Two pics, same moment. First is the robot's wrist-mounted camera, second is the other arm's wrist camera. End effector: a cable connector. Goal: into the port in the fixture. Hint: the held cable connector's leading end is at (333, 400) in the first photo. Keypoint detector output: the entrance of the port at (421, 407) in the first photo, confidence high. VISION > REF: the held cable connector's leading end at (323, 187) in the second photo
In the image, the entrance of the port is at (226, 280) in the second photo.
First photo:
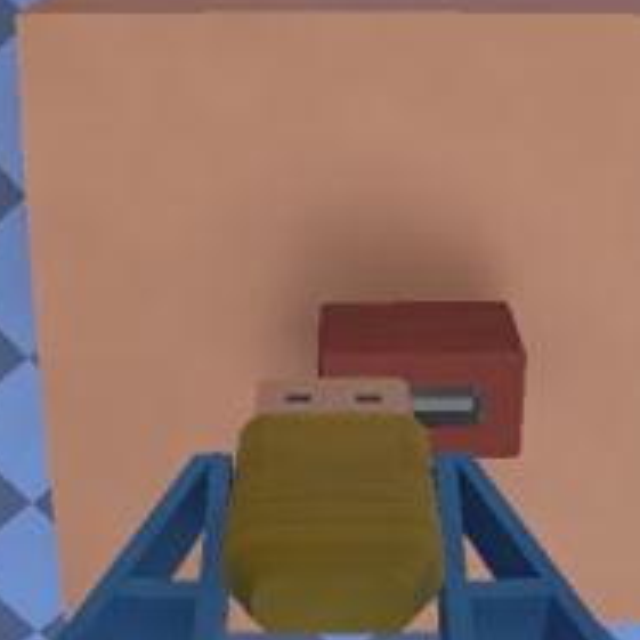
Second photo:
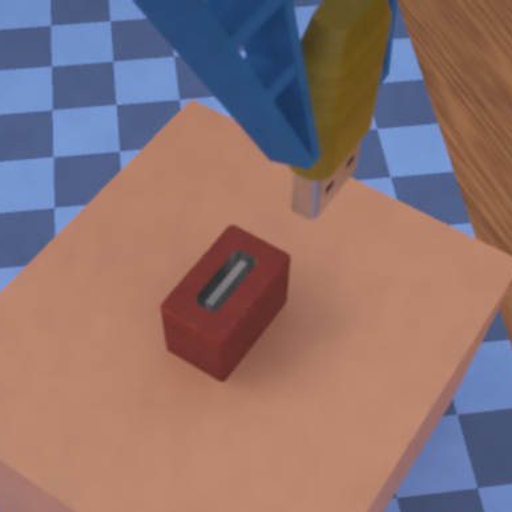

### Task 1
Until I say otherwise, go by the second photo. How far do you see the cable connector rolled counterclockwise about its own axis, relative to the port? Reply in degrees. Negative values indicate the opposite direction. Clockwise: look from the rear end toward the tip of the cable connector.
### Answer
0
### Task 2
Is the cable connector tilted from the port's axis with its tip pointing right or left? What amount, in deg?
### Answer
0°
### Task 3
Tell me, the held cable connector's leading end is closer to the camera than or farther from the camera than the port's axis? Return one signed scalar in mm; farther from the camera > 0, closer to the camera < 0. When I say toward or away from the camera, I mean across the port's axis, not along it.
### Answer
+3.1
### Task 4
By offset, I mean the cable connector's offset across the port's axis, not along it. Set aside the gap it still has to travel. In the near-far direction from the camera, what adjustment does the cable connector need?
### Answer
Move it nearer the camera.
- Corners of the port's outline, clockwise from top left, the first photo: (358, 387), (486, 386), (484, 426), (357, 427)
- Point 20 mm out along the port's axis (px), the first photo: (431, 476)
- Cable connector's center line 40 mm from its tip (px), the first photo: (333, 599)
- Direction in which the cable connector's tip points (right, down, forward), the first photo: [0.00, -0.24, 0.97]
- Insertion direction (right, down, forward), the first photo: [0.00, -0.24, 0.97]
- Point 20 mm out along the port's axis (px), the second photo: (225, 223)
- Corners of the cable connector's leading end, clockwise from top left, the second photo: (333, 153), (359, 165), (313, 223), (286, 209)
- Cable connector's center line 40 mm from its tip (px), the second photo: (347, 7)
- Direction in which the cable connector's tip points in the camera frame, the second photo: [-0.01, 0.47, 0.88]
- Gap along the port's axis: 28.7 mm
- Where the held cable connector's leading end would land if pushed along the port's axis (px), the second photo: (312, 273)
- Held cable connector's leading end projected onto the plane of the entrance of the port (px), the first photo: (333, 308)
